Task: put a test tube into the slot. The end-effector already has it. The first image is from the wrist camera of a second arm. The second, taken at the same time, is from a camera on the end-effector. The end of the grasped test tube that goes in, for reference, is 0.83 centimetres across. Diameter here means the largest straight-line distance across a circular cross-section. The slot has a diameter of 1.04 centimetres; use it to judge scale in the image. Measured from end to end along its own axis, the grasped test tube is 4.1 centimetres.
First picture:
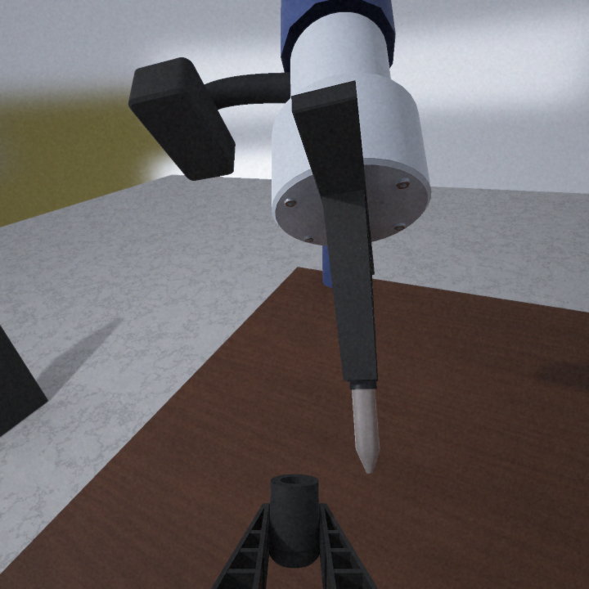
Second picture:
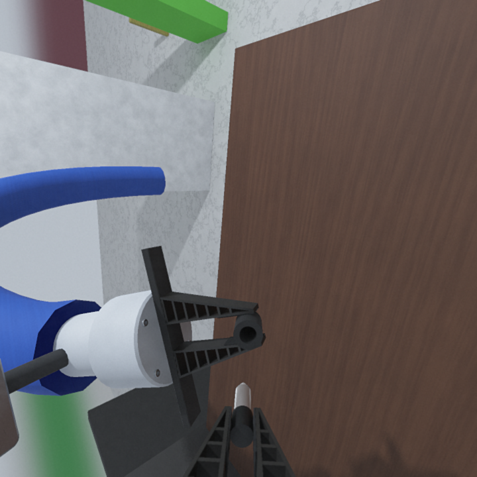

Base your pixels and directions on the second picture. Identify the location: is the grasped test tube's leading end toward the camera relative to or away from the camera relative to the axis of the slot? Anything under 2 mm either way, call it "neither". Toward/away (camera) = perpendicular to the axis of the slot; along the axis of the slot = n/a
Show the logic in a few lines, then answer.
The second picture: tip at (243, 384), slot at (248, 335)
The first picture: tip at (369, 473), slot at (294, 480)
Let g be the gap along the axis, d the offset away from the second picture's camera, and s the offset to the right in the second picture
s ≈ -1.0 mm
In the second picture it looks 26.9 mm out along the axis: 0.36 g + 0.93 d + 0.01 s = 26.9
In the first picture it looks 2.1 mm out along the axis: 0.97 g - 0.07 d + 0.22 s = 2.1
Solving: g = 4.4 mm, d = 27.2 mm
Answer: Away
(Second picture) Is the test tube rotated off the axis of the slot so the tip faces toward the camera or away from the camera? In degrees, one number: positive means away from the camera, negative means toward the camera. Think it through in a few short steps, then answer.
If it were straight, the test tube would be seen about 30° from end-on
It's seen about 28° from end-on
Its rear end leans 30 - 28 = 2° toward the camera, so its tip points away from the camera
Answer: 2
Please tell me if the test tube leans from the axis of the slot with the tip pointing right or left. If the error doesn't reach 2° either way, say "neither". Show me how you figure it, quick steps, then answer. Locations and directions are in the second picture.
Tip at (243, 384)
30 mm back along its center line: (242, 419)
If it were straight, that would be at (240, 420)
The difference has a component of 1.3 px right
At about 2.15 px/mm, that's 1.3 / 2.15 = 0.6 mm
Its rear end leans asin(0.6 / 30) = 1° that way, so its tip points left
Answer: neither
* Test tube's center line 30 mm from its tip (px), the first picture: (362, 382)
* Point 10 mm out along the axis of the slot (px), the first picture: (294, 450)
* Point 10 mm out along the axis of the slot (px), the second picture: (247, 341)
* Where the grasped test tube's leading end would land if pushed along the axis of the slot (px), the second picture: (243, 380)
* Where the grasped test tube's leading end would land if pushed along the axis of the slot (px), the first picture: (370, 486)
